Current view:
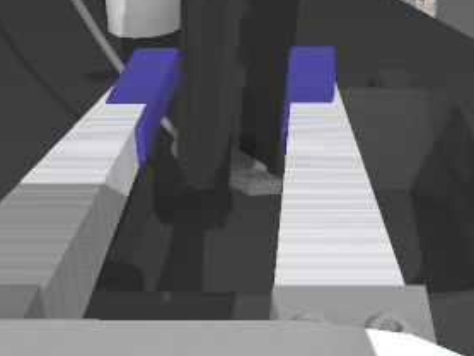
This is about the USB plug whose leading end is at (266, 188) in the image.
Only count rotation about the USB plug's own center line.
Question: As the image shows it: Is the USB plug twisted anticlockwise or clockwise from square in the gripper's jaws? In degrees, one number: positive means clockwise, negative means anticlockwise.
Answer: +5
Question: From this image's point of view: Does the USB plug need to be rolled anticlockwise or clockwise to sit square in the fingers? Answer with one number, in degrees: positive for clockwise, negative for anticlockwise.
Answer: -5
